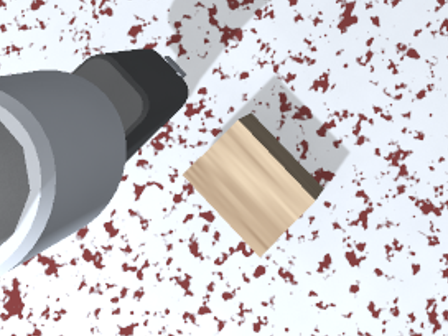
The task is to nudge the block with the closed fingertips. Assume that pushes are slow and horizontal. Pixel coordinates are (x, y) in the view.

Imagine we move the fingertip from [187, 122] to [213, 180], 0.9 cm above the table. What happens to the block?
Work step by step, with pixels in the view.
In the view, it goes mostly down.
The center of mass is at [255, 182].
The push's line passes left of the center of mass.
Pushing down, left of the center of mass, turns it counterclockwise.
Answer: It slides, and turns counterclockwise by about 10° (seen from above).
